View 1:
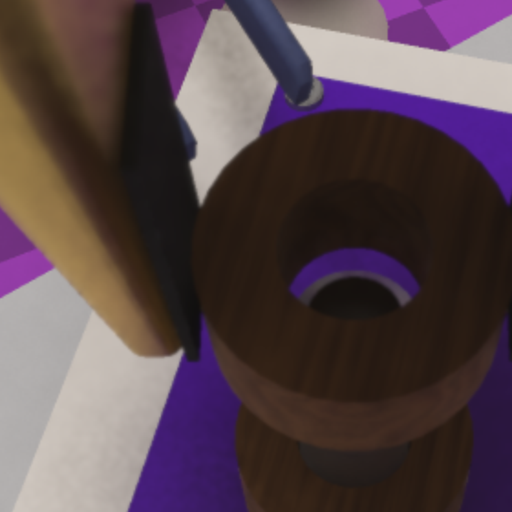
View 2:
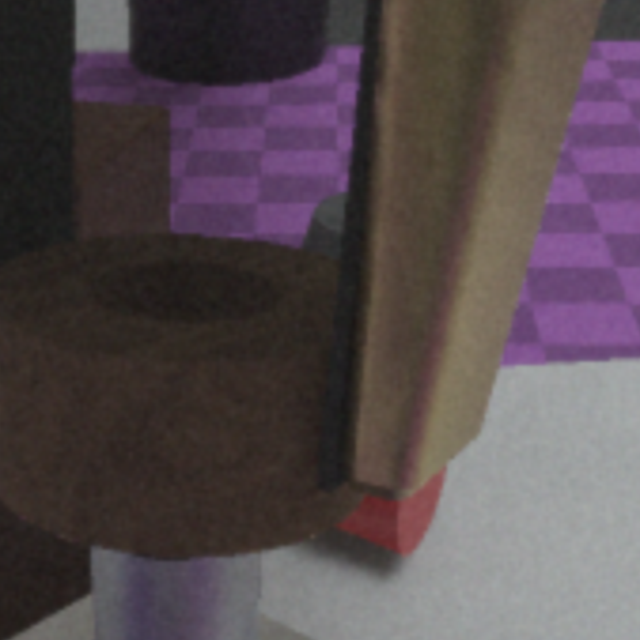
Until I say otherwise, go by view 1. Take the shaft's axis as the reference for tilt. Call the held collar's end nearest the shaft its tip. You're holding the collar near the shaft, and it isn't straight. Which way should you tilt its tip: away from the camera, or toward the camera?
toward
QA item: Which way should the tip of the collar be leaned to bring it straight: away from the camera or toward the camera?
The tip should be leaned 6° toward the camera.
